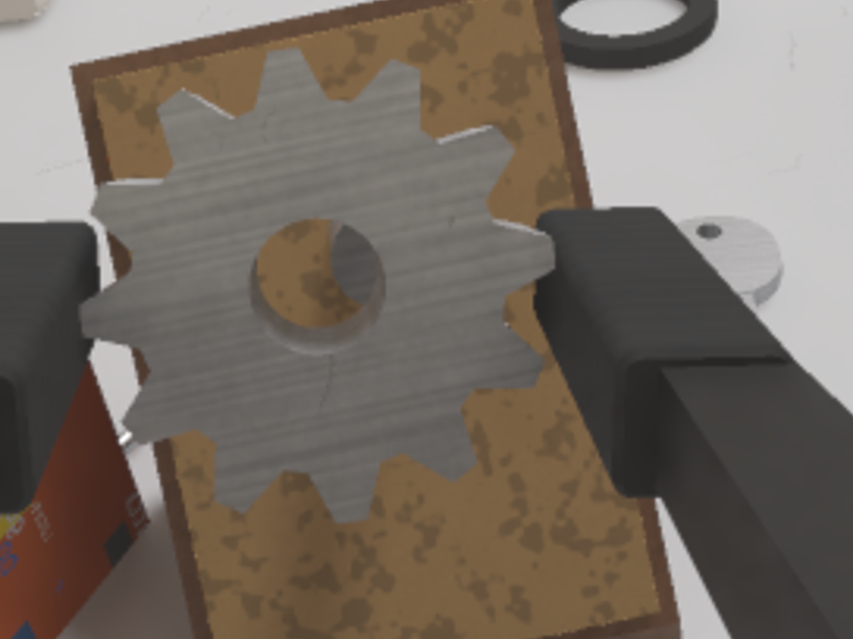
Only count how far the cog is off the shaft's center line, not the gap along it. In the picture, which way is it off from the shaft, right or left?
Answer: left

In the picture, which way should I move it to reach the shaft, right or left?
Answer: right

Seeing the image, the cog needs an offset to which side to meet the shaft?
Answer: The right
